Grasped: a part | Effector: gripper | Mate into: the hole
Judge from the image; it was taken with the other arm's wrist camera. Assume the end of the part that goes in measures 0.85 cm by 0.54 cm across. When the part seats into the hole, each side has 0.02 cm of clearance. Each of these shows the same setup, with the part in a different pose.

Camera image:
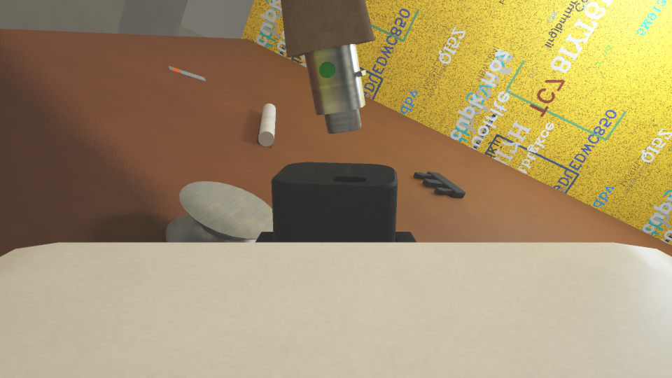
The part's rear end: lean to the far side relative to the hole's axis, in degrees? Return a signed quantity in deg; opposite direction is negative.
-1
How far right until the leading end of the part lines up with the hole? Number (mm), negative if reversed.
1.3
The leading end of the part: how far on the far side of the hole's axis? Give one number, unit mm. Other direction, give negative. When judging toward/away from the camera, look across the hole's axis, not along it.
-0.7
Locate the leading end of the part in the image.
x=344, y=130
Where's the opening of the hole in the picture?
x=349, y=179
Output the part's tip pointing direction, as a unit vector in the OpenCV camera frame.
[0.18, 0.94, 0.28]

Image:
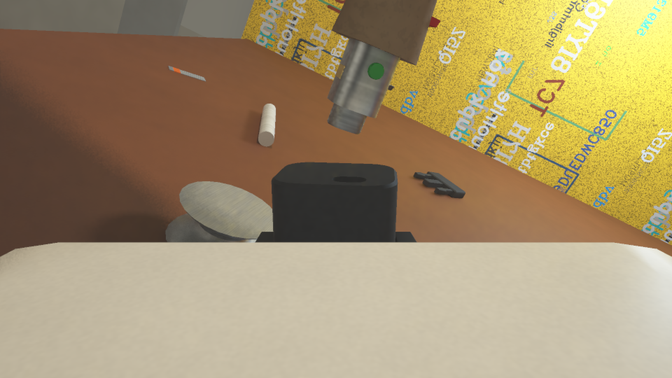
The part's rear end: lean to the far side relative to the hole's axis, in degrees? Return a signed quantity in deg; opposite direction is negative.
-1
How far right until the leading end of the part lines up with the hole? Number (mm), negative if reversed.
1.6
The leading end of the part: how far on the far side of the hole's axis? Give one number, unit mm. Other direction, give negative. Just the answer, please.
-3.9
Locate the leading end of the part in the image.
x=343, y=128
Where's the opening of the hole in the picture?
x=349, y=179
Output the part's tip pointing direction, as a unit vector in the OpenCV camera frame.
[-0.36, 0.89, 0.28]

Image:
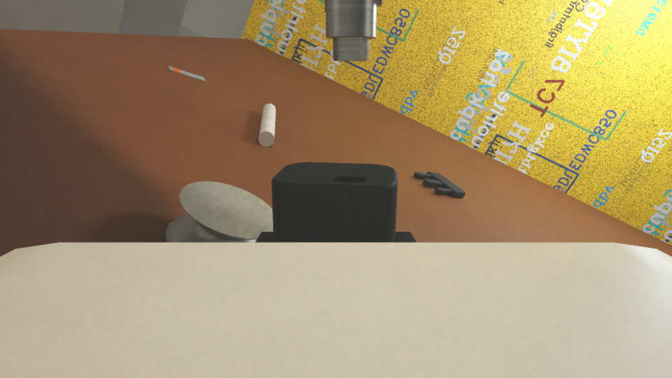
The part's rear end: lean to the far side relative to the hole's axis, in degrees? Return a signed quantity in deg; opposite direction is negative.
0
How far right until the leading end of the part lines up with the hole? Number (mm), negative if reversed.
0.0
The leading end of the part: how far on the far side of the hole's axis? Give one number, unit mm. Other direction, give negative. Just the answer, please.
0.0
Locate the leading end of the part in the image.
x=350, y=60
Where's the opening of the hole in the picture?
x=349, y=179
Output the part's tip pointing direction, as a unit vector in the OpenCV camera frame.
[0.00, 0.96, 0.27]

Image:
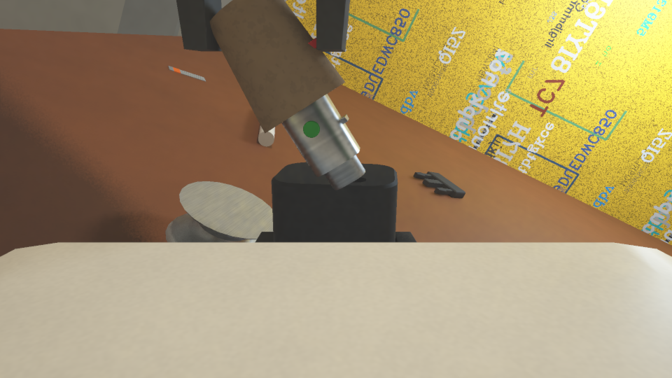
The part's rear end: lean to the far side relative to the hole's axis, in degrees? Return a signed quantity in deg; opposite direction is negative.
1
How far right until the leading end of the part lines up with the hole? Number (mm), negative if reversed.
-0.2
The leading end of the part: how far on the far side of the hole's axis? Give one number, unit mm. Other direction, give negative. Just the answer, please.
-10.3
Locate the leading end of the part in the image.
x=350, y=180
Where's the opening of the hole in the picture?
x=349, y=179
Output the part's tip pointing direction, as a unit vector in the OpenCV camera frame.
[0.53, 0.83, 0.19]

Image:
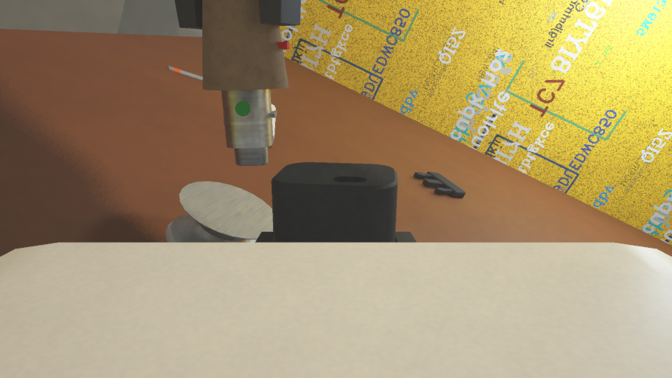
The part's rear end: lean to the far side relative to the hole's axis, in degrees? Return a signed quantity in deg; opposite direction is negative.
-2
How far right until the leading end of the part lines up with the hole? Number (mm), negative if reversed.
24.7
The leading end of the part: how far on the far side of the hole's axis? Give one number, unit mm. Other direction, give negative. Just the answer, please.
6.4
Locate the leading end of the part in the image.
x=252, y=163
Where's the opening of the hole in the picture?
x=349, y=179
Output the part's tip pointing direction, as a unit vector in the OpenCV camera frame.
[0.02, 0.95, 0.30]

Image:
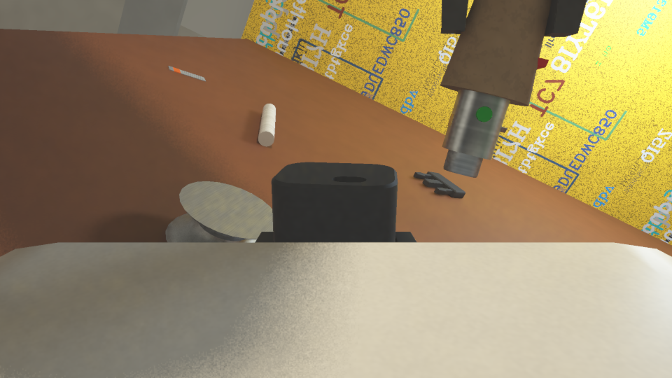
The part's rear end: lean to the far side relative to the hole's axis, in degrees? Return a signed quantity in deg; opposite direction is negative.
6
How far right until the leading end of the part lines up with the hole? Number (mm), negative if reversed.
-27.0
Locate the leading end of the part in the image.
x=459, y=173
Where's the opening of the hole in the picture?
x=349, y=179
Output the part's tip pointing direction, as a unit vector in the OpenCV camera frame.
[-0.24, 0.95, 0.20]

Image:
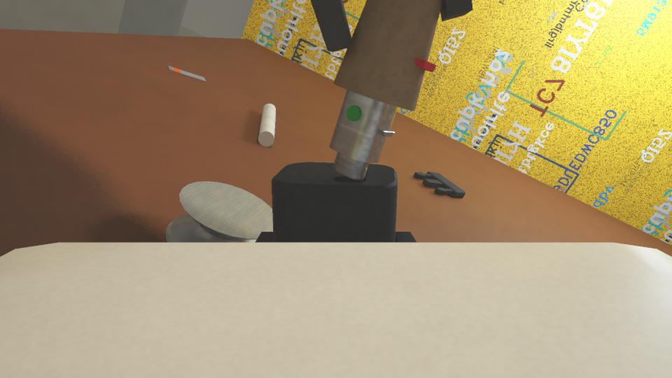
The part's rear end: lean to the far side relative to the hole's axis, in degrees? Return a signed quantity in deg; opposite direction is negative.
-1
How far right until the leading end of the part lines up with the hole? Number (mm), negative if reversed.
0.4
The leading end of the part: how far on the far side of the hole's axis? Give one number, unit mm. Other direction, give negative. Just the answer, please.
-3.9
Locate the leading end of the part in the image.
x=347, y=173
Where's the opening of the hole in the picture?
x=349, y=179
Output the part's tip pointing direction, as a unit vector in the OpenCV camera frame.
[-0.30, 0.91, 0.28]

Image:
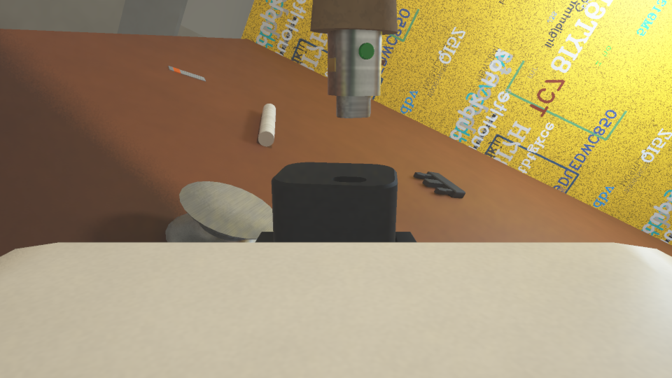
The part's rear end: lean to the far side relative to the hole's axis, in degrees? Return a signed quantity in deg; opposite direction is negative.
1
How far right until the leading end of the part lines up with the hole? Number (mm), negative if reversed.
-0.8
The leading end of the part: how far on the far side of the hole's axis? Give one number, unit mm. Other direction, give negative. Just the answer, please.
-1.4
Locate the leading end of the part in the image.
x=353, y=116
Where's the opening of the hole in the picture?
x=349, y=179
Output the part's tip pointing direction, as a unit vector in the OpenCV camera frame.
[-0.01, 0.97, 0.26]
